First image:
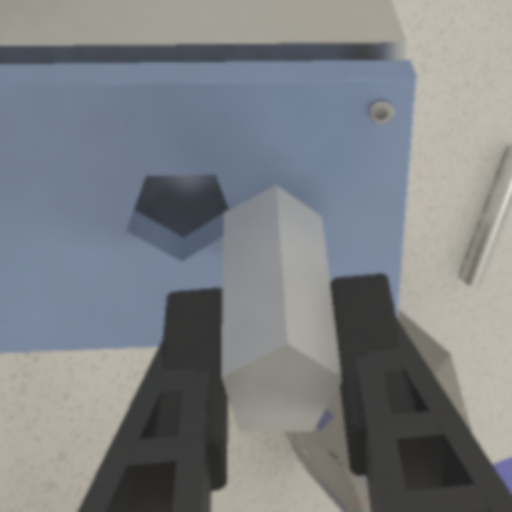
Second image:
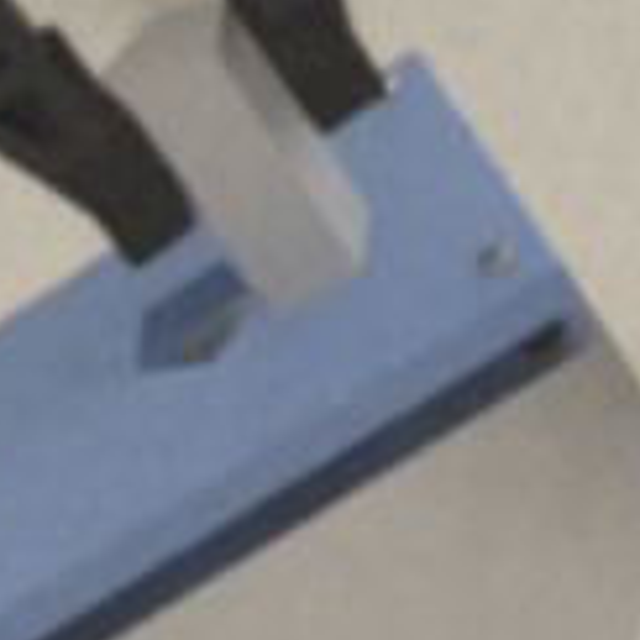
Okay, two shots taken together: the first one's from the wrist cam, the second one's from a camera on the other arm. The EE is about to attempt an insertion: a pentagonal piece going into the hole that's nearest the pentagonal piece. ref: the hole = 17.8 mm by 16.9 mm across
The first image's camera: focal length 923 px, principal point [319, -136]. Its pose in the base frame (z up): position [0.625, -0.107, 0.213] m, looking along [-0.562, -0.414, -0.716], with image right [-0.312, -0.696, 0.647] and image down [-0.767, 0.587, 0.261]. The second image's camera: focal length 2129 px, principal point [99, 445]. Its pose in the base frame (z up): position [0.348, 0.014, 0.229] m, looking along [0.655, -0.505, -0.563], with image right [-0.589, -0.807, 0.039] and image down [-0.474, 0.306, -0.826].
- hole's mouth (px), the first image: [181, 214]
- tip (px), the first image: [271, 227]
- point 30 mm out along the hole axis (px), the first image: [167, 370]
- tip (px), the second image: [309, 258]
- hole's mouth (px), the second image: [195, 318]
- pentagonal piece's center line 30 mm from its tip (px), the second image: [169, 57]
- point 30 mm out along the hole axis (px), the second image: [47, 126]
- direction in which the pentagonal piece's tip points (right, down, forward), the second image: [0.53, 0.63, 0.56]
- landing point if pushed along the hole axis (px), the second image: [311, 260]
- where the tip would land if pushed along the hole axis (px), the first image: [271, 226]

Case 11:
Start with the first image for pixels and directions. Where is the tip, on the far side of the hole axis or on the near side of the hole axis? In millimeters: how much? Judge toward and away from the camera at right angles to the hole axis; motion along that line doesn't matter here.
far side, 3 mm

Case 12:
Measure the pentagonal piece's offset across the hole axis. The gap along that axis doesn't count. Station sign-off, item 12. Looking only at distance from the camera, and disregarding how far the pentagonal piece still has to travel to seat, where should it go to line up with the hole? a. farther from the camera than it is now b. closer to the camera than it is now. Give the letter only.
b

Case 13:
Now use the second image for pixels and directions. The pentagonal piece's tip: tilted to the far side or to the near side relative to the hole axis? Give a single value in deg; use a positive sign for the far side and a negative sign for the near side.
0.8
